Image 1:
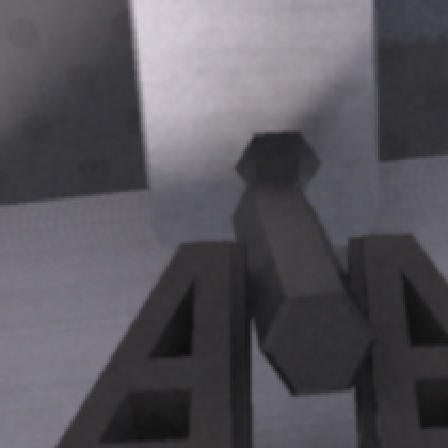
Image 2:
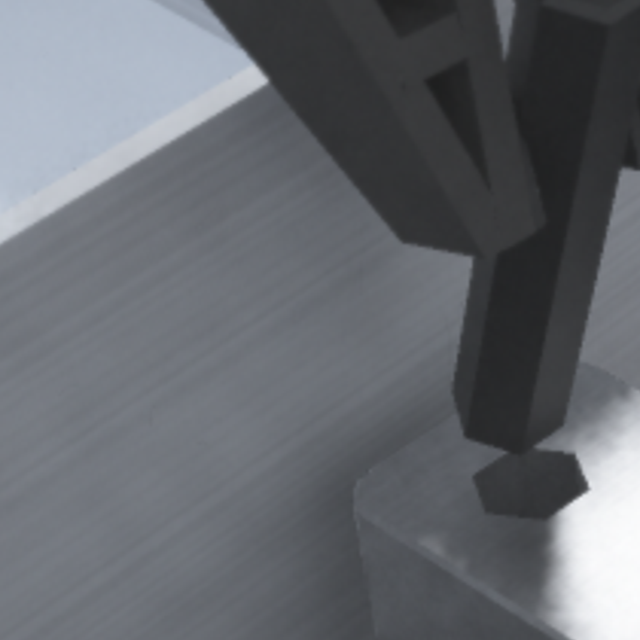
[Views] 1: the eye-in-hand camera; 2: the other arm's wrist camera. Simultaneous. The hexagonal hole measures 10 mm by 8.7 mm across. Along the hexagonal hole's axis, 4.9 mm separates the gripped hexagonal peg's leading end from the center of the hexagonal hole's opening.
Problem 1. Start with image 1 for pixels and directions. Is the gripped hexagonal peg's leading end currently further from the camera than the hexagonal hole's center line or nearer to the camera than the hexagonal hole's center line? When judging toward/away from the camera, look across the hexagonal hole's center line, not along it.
Further
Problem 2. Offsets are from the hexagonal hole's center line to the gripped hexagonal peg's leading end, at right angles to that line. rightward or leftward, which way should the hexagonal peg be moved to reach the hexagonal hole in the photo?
rightward
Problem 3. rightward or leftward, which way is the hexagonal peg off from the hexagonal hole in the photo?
leftward
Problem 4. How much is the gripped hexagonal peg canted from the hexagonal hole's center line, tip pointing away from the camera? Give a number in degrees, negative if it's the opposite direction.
20
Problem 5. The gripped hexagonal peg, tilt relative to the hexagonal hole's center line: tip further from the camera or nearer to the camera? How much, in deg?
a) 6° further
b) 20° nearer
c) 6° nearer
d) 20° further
d
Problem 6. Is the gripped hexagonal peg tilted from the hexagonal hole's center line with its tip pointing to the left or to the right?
Left
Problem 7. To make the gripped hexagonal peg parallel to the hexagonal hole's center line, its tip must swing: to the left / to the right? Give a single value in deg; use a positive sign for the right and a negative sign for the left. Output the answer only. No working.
3
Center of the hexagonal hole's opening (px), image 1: (278, 165)
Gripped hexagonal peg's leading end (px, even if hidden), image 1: (272, 213)
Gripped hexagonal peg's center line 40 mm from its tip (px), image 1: (307, 312)
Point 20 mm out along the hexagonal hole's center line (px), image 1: (287, 265)
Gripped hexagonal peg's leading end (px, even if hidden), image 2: (506, 413)
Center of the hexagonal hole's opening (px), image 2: (530, 482)
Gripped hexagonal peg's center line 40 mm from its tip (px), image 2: (573, 69)
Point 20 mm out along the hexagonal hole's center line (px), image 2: (507, 278)
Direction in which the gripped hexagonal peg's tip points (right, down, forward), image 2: [-0.11, 0.55, 0.83]
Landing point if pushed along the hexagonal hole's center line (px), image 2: (512, 461)
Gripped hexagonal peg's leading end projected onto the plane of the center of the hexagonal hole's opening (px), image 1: (270, 190)
